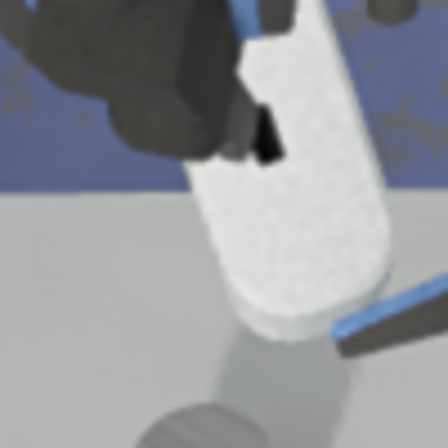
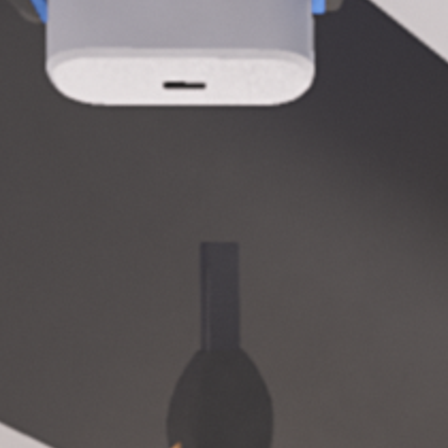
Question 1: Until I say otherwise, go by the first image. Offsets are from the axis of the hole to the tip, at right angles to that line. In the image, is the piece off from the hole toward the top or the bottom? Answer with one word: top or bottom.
bottom
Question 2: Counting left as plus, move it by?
-1.9 mm
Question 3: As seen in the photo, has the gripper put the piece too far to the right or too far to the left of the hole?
It has put it too far to the left.
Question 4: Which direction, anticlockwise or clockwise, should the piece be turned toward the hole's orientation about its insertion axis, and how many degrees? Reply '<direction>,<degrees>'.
anticlockwise,31.9
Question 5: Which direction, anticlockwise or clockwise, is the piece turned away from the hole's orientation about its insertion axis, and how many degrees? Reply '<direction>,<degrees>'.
clockwise,31.9
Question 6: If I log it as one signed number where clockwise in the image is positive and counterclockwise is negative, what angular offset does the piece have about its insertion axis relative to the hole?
31.9°
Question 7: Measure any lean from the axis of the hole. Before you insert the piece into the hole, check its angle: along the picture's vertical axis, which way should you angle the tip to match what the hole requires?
Down
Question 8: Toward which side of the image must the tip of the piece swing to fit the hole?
Left
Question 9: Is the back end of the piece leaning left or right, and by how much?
Left, 8.1°
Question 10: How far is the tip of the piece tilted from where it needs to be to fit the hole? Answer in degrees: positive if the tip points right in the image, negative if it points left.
+8.1°
